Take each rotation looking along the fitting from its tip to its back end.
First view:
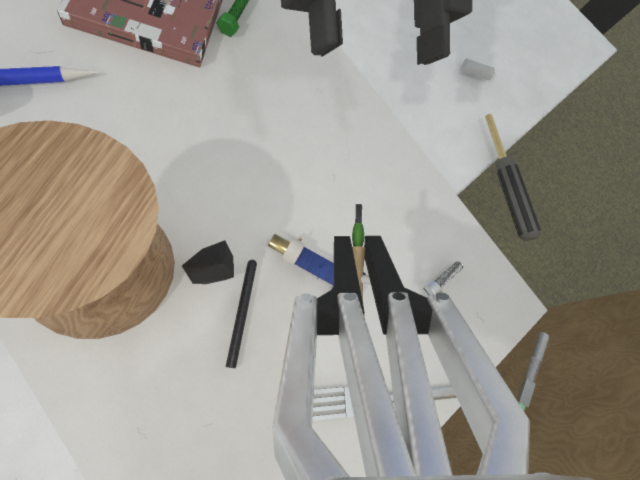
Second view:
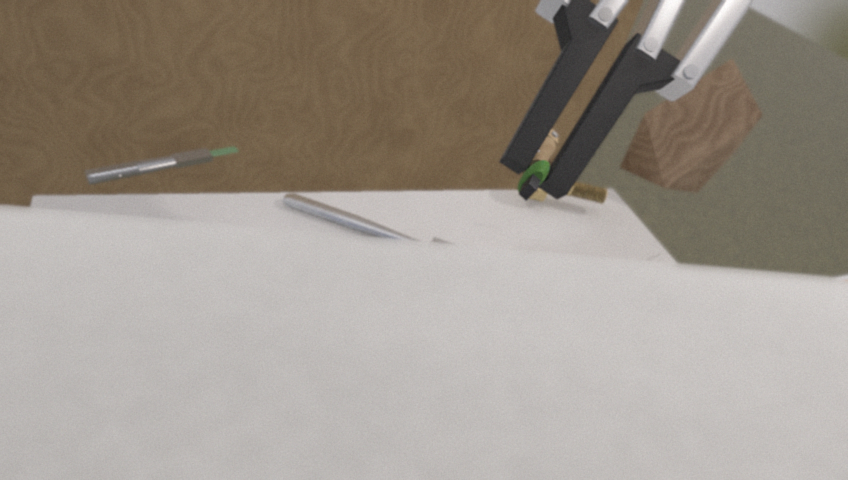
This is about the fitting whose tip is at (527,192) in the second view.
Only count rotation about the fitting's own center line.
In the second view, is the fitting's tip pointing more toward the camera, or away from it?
Toward
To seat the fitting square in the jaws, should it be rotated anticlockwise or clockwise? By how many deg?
8.7° anticlockwise
